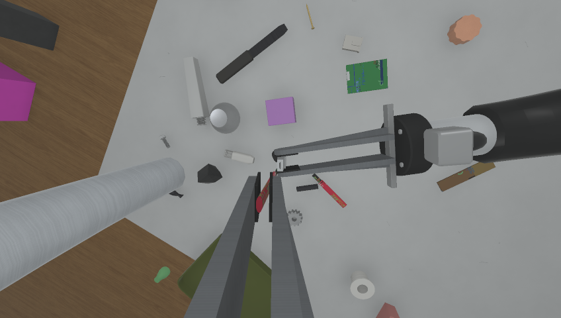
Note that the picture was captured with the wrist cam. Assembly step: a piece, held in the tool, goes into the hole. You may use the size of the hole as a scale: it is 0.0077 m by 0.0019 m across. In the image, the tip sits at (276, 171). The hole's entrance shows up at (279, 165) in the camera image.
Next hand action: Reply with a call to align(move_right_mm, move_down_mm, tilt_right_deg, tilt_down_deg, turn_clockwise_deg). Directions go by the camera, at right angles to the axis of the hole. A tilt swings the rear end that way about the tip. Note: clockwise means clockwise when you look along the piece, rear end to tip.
align(0.2, 0.4, 0, 0, 0)
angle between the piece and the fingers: 8 degrees
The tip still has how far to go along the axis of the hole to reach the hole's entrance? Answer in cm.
Hard to tell from nearly end-on: probably 2.20 to 4.40 cm. A look from the side would settle it.
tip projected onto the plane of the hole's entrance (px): (279, 165)
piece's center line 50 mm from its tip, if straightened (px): (267, 189)
